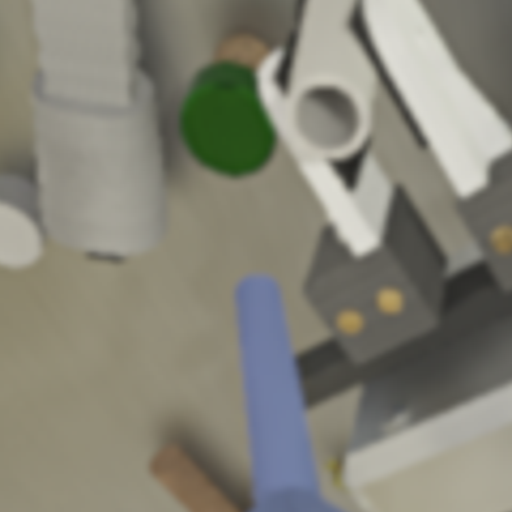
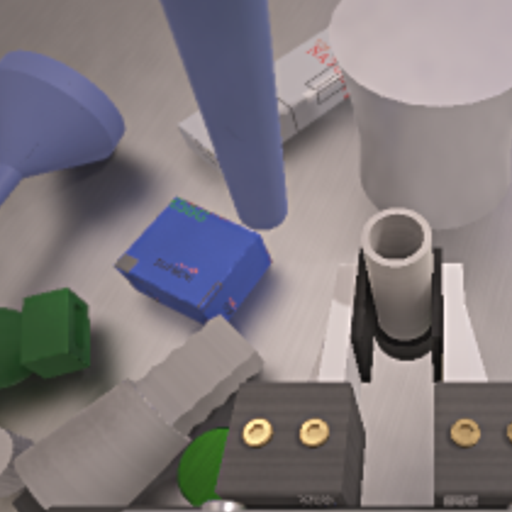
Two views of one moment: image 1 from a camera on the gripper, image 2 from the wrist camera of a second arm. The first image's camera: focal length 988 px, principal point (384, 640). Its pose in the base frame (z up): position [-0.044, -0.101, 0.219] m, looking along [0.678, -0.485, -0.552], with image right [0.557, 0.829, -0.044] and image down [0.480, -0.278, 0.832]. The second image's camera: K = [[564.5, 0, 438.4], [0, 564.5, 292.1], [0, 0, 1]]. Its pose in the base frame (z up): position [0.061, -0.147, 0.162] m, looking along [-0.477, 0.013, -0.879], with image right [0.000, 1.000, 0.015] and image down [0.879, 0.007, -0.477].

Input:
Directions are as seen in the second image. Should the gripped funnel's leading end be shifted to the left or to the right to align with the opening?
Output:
Right

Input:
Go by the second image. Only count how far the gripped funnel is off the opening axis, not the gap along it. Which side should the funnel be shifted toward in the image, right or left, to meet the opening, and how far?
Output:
Right, 17.4 mm

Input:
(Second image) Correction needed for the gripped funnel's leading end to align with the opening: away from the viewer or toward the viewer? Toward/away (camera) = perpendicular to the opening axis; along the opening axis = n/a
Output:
Away

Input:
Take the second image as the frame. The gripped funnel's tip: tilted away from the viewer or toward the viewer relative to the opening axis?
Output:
Away

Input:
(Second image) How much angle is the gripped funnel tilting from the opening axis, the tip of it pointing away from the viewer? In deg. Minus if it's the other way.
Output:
10

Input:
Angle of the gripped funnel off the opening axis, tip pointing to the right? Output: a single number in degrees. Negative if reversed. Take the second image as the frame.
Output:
-7

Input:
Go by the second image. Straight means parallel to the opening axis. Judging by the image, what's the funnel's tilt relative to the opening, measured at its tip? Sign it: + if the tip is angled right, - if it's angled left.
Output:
-7°
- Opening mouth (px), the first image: (327, 118)
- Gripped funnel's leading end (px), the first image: (257, 293)
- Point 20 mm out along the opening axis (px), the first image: (312, 205)
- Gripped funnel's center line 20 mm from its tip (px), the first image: (272, 394)
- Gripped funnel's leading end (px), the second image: (262, 208)
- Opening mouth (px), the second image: (396, 236)
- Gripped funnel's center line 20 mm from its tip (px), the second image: (239, 107)
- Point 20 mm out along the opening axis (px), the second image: (386, 150)
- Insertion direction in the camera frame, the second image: [0.00, 0.48, 0.88]
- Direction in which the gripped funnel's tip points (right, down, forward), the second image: [-0.18, 0.35, 0.92]
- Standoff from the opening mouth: 17.6 mm
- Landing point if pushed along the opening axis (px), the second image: (293, 277)
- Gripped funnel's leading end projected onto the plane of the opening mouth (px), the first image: (272, 217)
